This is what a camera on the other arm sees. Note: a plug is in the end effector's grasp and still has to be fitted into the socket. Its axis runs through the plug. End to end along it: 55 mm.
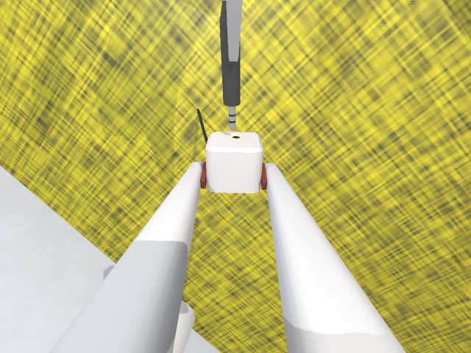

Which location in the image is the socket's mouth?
(236, 137)

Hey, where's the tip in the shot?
(232, 129)

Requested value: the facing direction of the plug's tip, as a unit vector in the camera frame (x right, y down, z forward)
[0.02, 0.78, 0.62]

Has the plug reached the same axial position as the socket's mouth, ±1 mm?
no

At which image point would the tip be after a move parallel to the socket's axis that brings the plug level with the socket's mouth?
(232, 137)

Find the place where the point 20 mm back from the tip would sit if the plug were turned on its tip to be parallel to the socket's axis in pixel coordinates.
(233, 88)

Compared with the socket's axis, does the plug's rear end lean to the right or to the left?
left

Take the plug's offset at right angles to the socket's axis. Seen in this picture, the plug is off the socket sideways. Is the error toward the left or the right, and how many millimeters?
Toward the left, 2 mm

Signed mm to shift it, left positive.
-2 mm

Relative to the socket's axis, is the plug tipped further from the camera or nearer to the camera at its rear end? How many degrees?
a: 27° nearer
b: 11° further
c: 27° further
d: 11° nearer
d
